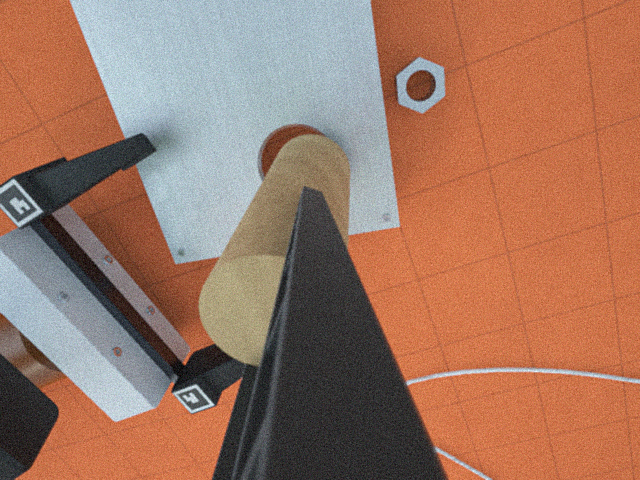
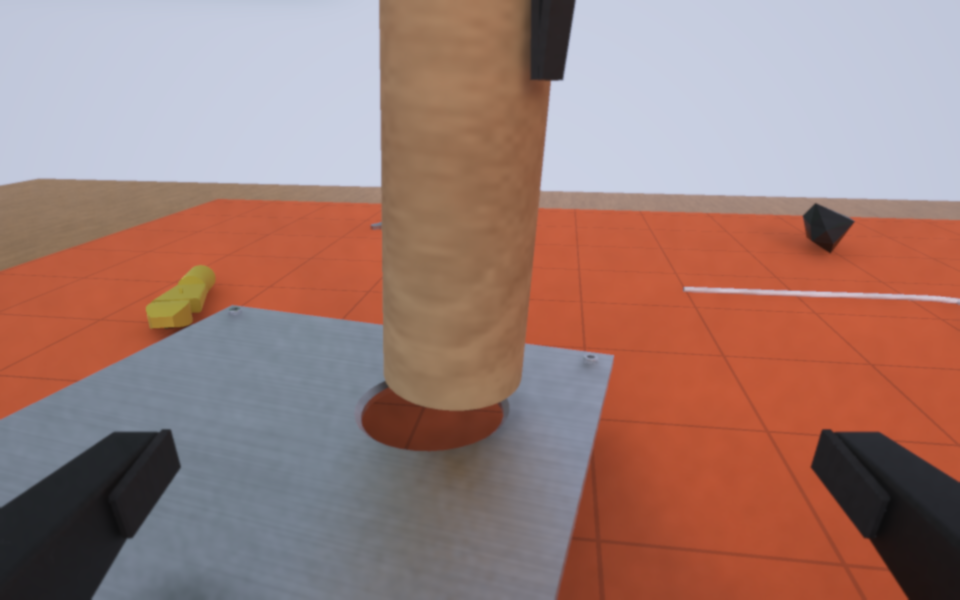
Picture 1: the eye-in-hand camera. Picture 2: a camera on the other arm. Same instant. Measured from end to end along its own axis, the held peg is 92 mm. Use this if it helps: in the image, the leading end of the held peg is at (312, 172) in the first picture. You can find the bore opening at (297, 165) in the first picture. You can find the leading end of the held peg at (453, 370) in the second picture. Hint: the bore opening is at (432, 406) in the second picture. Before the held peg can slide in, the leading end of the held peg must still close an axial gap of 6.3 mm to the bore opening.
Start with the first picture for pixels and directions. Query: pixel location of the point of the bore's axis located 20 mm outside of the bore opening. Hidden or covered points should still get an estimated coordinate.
(292, 178)
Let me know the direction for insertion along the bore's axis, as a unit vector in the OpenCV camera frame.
[0.05, -0.42, 0.91]
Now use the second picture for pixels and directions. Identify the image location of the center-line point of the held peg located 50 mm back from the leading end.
(462, 151)
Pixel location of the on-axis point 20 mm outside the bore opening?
(430, 324)
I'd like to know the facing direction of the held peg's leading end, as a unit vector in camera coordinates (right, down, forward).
[-0.06, 0.91, 0.41]
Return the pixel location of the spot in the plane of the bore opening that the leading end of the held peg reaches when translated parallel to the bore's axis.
(453, 394)
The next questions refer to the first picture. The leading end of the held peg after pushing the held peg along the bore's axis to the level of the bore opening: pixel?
(313, 168)
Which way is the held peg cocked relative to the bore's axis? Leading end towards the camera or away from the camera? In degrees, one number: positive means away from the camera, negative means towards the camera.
-5
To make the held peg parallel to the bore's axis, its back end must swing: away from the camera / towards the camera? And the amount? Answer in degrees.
towards, 5°
